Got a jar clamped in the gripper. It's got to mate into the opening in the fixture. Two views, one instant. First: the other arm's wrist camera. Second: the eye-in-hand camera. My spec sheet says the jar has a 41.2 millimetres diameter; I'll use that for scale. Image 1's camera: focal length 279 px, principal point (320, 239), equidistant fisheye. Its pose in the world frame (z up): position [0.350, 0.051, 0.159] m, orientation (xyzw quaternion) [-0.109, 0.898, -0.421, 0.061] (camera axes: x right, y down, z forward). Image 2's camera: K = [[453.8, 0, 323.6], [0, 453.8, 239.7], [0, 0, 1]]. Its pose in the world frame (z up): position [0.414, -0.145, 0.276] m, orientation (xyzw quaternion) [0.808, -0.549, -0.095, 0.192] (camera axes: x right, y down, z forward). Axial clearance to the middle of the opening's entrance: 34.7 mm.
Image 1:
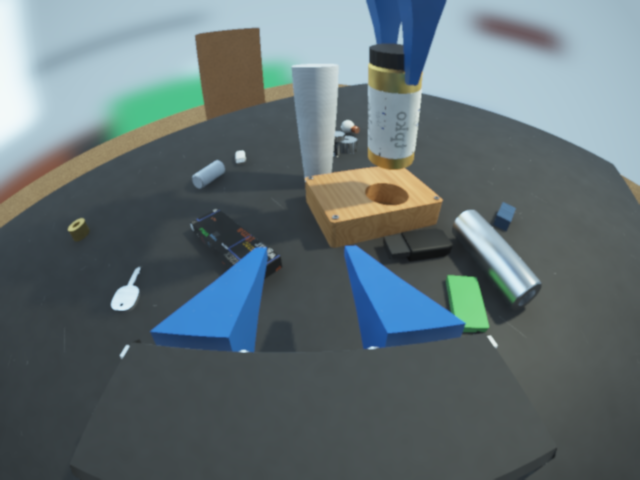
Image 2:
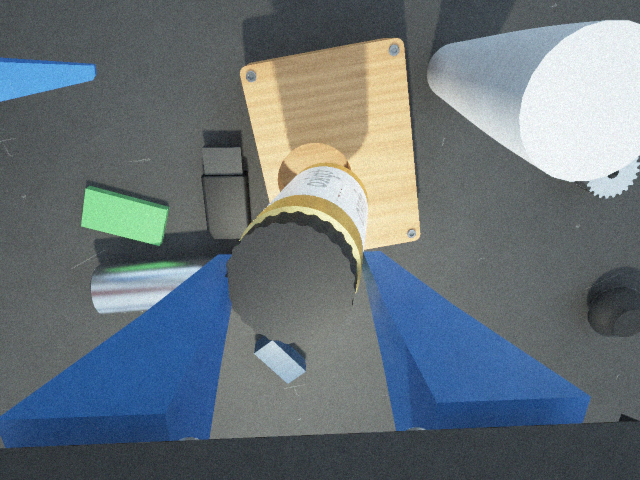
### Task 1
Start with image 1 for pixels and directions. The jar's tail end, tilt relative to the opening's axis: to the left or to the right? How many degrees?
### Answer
left, 1 deg
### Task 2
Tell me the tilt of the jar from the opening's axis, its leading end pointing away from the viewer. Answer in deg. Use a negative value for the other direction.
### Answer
12
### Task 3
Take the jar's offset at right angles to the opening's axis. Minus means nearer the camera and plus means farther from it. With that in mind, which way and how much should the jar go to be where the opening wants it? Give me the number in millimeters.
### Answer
-4.8 mm
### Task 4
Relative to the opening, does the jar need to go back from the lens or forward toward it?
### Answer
Forward toward the lens, 4.8 mm.
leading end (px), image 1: (390, 157)
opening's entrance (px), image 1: (386, 193)
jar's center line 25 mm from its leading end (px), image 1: (392, 134)
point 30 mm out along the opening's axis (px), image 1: (390, 164)
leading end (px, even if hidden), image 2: (327, 203)
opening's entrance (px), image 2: (315, 180)
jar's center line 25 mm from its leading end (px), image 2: (321, 216)
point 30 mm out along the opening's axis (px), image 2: (317, 197)
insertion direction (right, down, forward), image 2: [-0.06, -0.41, 0.91]
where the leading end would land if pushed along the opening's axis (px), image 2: (323, 182)
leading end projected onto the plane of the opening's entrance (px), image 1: (386, 190)
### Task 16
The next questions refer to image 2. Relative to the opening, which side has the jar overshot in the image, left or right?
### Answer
Right
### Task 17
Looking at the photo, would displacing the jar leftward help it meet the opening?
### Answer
Yes
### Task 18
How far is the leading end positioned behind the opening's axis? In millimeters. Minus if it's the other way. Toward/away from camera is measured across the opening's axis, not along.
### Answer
2.1
